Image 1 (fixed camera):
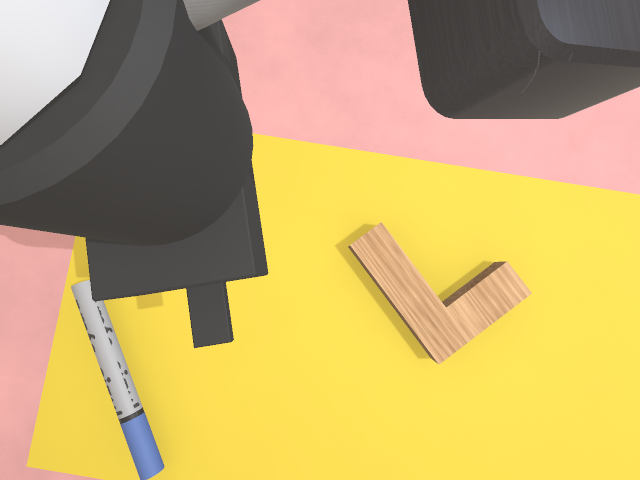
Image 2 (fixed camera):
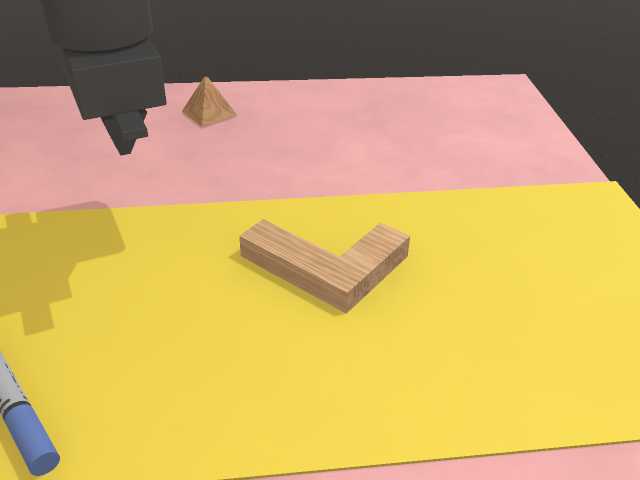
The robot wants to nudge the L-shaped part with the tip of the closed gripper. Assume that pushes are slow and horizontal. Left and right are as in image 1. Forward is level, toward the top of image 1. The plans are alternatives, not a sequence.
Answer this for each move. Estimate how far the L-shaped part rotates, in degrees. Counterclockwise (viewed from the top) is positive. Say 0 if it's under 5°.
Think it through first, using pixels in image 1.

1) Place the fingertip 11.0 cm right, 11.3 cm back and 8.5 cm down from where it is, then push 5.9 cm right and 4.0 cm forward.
Center of mass: [433, 294]
Path: [404, 379] to [486, 322]
Looking along the push, its line passes 3.8 cm right of the center of mass.
Pushing on the right turns it counterclockwise.
Answer: 44

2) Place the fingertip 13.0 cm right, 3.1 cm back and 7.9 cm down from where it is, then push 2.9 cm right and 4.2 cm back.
Center of mass: [433, 294]
Path: [432, 262] to [475, 322]
Looking along the push, its line passes 1.2 cm left of the center of mass.
Pushing on the left turns it clockwise.
Answer: -17

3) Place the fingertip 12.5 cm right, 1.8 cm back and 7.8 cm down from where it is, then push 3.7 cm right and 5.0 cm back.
Center of mass: [433, 294]
Path: [425, 243] to [480, 316]
Looking along the push, its line passes 1.7 cm left of the center of mass.
Pushing on the left turns it clockwise.
Answer: -20
